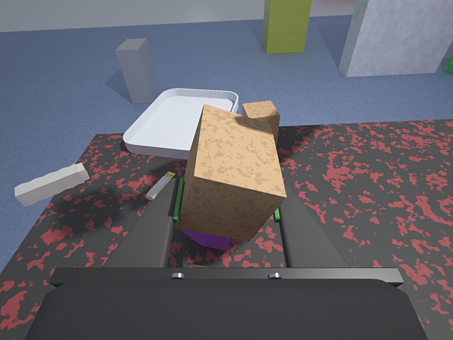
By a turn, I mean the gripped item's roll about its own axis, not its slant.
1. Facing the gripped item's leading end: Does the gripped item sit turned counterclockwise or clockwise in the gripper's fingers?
counterclockwise

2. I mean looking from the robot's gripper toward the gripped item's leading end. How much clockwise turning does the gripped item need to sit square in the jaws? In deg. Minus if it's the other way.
-19

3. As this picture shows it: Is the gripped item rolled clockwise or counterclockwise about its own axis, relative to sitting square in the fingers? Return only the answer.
clockwise
